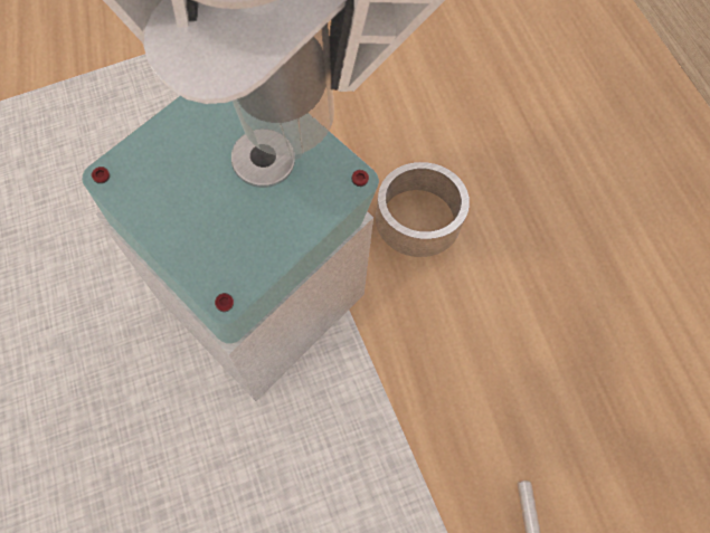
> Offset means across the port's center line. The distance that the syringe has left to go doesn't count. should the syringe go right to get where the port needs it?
no
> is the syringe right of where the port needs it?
yes
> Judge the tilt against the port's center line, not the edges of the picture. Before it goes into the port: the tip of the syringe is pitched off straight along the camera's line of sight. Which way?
Away from the lens
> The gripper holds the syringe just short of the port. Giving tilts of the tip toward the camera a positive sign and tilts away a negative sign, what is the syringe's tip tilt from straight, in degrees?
-5°
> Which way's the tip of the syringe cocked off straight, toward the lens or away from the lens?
Away
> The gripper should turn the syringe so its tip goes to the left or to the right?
So the tip goes to the left.
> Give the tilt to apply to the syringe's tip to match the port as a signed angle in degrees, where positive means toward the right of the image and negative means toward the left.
-9°
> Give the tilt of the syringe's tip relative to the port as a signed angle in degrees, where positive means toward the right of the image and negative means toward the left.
+9°
